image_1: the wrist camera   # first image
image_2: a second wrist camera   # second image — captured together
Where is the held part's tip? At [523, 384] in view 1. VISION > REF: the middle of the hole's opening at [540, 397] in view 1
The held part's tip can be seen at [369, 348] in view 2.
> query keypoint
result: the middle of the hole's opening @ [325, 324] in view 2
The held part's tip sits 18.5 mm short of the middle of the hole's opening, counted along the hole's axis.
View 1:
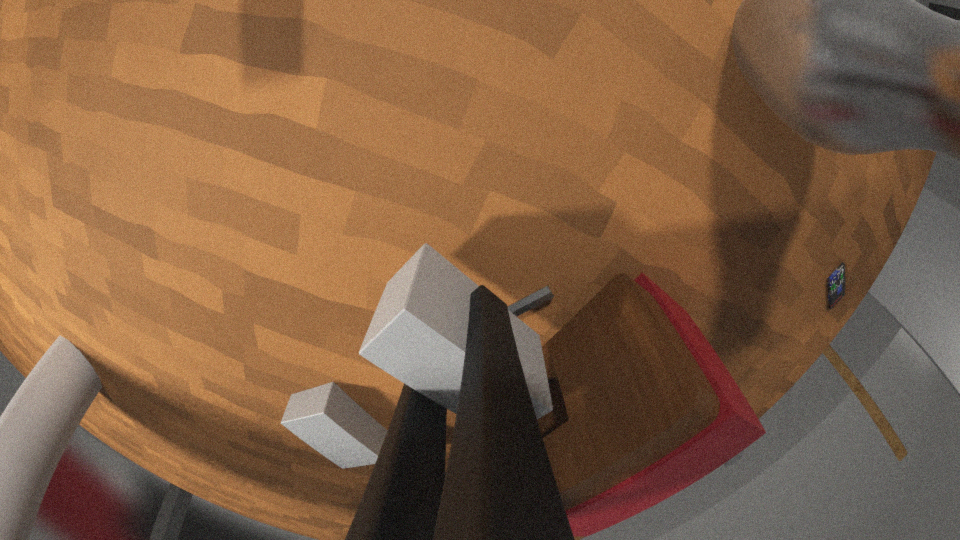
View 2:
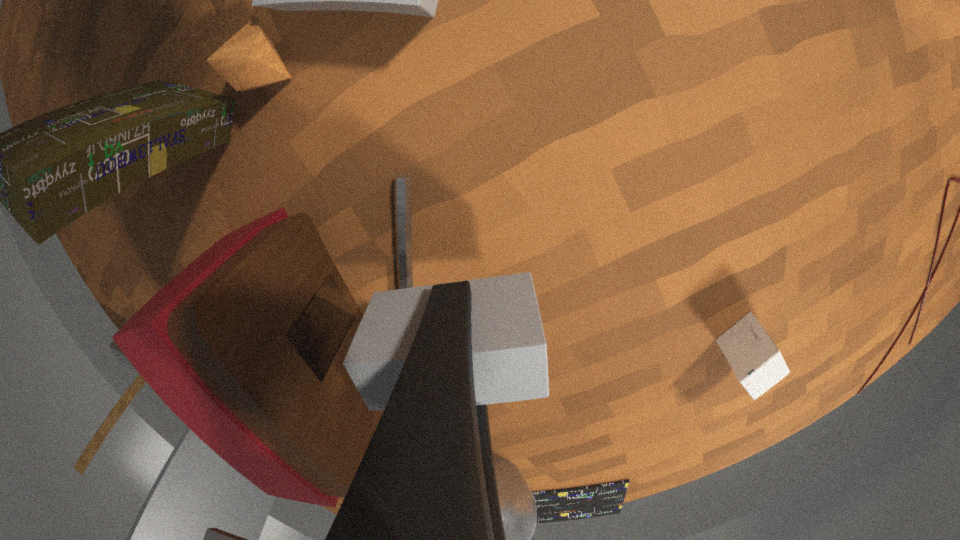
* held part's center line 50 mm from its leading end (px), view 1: [416, 309]
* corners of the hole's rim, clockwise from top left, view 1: [517, 378], [549, 349], [569, 419], [528, 447]
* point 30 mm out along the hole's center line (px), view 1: [483, 373]
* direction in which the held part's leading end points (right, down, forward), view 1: [0.72, 0.60, 0.34]
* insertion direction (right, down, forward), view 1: [0.81, 0.47, 0.35]
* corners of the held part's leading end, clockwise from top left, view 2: [372, 294], [389, 337], [368, 408], [342, 363]
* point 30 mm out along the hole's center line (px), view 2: [392, 311]
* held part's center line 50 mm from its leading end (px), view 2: [513, 334]
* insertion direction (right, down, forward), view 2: [-0.95, 0.22, 0.22]
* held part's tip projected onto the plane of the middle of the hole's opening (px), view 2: [329, 354]
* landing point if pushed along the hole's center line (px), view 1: [557, 398]
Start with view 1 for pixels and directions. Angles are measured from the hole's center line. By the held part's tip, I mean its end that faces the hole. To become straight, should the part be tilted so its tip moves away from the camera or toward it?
It should be tilted so its tip moves toward the camera.
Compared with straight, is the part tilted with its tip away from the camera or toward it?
It's tilted with its tip away from the camera.
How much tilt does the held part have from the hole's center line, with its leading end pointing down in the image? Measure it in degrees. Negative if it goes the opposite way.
9
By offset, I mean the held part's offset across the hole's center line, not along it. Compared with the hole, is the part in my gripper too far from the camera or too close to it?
It's too close to the camera.
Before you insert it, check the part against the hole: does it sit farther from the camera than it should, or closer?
Closer
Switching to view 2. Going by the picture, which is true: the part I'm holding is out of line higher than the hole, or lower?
lower
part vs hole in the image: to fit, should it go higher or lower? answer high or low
high
